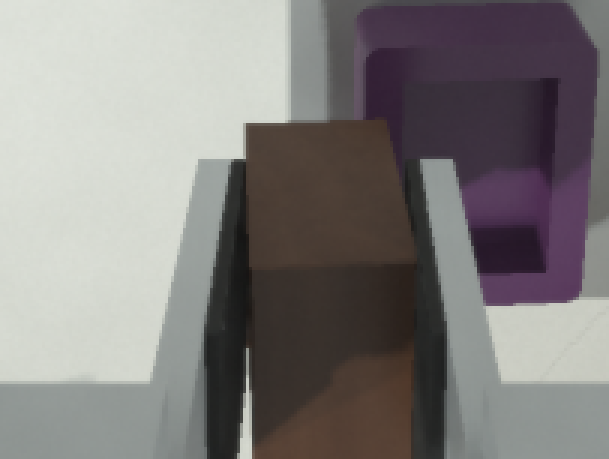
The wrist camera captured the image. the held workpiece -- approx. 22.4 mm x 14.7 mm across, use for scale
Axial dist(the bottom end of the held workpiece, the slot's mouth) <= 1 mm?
no
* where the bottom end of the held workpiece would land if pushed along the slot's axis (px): (311, 186)
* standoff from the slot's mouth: 5 mm
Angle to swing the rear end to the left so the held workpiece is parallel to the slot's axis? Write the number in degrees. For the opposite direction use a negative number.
0
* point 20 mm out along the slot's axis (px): (515, 292)
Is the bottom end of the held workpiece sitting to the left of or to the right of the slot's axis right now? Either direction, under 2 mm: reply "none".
left
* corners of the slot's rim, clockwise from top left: (403, 83), (559, 78), (546, 272), (398, 278)
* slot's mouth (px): (477, 180)
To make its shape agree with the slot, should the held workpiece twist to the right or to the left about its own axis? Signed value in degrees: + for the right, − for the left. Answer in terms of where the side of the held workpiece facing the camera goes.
0
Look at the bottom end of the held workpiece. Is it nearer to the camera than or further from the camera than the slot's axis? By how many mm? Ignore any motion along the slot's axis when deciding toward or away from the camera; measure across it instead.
nearer, 4 mm
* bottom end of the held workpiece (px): (314, 213)
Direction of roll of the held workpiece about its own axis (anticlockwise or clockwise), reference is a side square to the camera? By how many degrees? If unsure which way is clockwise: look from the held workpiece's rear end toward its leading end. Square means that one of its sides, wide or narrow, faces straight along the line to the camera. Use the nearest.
clockwise, 6°
